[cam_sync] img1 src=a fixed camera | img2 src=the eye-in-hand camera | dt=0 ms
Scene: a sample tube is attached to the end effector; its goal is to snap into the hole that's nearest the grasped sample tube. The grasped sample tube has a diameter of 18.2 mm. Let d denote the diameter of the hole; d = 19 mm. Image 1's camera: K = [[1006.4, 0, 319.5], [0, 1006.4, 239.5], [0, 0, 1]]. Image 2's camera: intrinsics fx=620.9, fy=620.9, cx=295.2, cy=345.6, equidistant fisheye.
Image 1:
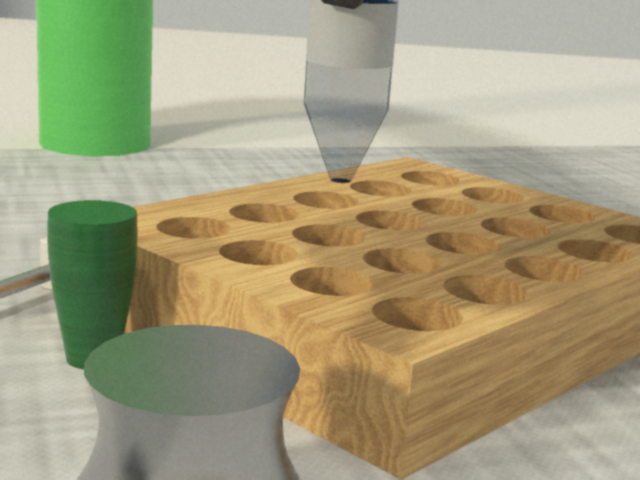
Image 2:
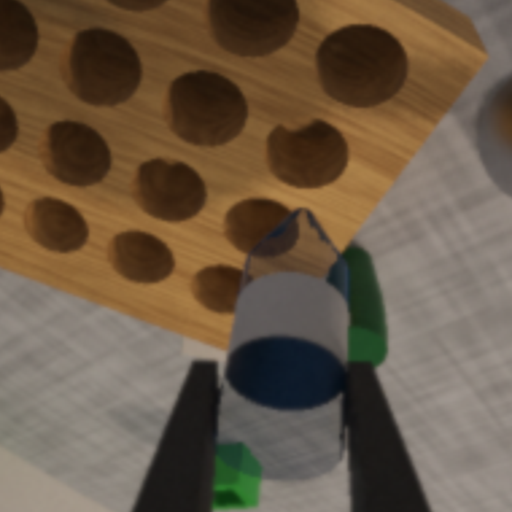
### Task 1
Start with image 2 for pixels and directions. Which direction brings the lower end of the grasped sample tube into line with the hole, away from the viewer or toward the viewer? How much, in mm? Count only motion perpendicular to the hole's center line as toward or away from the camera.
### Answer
1 mm away
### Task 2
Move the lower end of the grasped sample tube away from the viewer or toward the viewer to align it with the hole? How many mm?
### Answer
1 mm away
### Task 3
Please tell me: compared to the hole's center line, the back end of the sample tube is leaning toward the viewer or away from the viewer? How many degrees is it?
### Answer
0 deg
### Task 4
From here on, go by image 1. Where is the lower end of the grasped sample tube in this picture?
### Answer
x=340, y=180
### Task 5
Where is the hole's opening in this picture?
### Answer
x=332, y=280
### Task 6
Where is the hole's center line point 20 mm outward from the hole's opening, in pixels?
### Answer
x=338, y=194
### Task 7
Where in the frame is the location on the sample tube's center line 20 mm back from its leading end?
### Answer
x=347, y=88
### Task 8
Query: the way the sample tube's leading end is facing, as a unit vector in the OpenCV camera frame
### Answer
[-0.06, 0.95, 0.30]
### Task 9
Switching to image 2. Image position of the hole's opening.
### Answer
x=306, y=154
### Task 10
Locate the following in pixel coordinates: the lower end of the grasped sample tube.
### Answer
x=302, y=216
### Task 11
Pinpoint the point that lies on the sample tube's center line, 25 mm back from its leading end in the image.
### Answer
x=292, y=311
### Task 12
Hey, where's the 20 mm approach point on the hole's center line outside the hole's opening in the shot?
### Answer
x=299, y=208
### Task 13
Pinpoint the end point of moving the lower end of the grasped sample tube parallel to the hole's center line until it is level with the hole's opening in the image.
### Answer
x=309, y=152
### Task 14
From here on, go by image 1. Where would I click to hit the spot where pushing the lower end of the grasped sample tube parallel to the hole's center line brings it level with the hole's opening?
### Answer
x=333, y=282
